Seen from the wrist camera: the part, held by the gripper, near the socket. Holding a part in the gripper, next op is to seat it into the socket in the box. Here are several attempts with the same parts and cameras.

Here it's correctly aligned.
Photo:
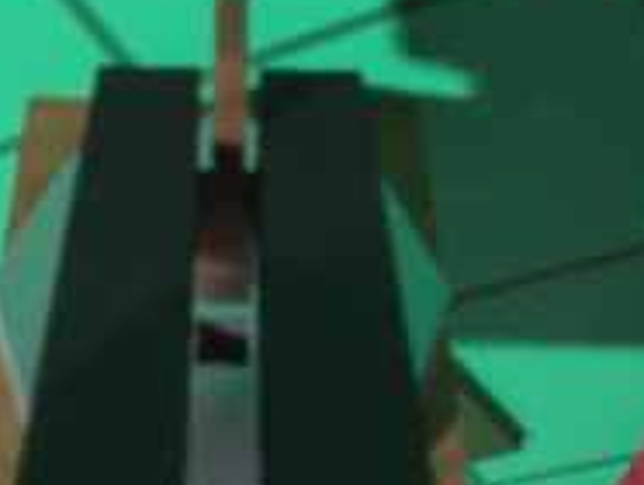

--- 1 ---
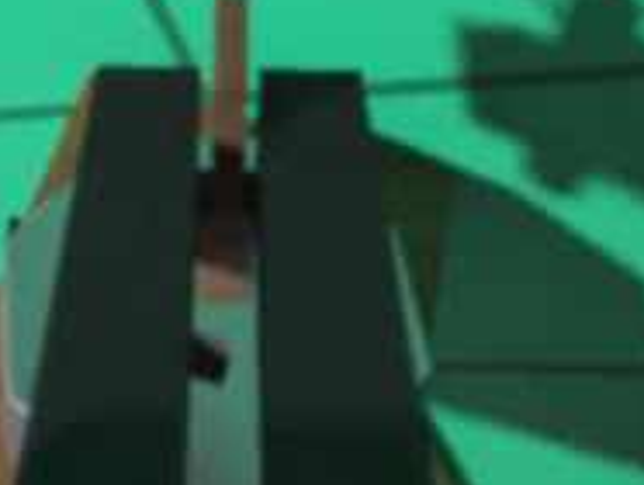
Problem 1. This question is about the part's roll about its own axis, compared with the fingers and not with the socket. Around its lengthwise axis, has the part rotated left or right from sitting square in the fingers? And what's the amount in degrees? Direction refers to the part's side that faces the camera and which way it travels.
0 deg

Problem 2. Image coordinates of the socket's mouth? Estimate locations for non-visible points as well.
[204, 356]

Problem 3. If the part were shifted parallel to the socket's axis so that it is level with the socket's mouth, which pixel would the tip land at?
[201, 368]
